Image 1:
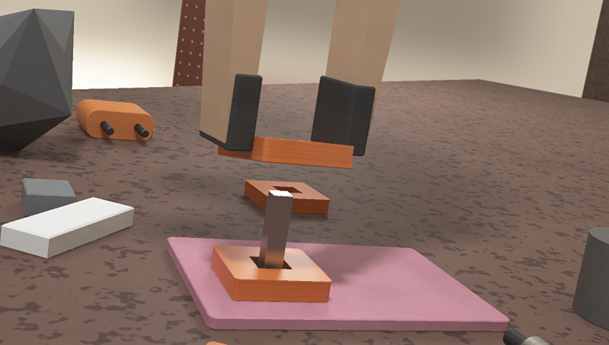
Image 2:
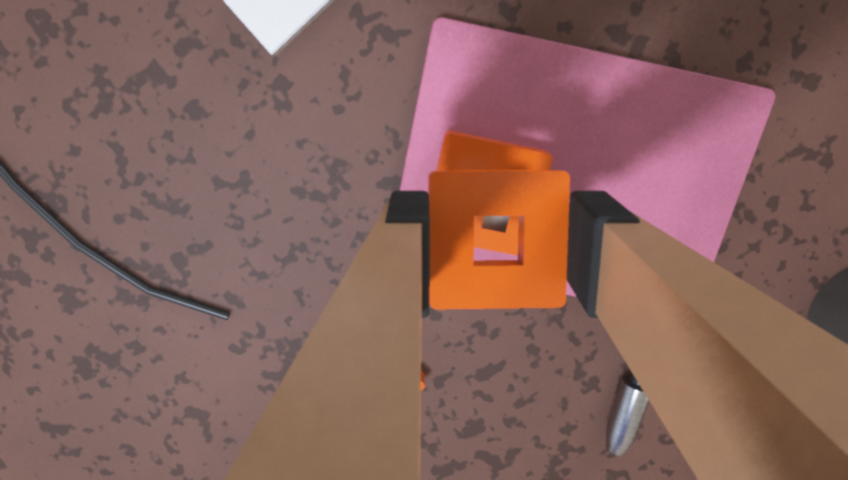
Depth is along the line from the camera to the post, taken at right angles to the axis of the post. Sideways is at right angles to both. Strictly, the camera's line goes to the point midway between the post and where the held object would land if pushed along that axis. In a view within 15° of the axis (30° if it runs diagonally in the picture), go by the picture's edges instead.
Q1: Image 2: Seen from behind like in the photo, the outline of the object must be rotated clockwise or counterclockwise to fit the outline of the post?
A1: clockwise
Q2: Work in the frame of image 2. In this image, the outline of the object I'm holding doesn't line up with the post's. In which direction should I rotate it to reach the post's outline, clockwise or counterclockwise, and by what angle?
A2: Clockwise, 11.6°.
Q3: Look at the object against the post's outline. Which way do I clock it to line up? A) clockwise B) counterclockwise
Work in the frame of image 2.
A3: A
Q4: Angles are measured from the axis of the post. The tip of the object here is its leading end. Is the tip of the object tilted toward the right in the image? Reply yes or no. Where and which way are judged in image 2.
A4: no
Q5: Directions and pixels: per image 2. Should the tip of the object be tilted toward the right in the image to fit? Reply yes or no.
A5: yes
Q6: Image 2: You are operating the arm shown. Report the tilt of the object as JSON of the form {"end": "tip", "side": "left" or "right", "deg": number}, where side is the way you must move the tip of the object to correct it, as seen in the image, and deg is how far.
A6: {"end": "tip", "side": "right", "deg": 5.6}
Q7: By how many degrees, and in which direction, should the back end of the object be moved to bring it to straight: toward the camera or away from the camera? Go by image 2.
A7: 7.8°, away from the camera
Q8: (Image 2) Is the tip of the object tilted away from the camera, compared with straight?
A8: Yes
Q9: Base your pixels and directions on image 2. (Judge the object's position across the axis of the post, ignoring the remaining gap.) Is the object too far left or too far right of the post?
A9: left
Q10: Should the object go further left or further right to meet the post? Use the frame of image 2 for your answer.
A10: right
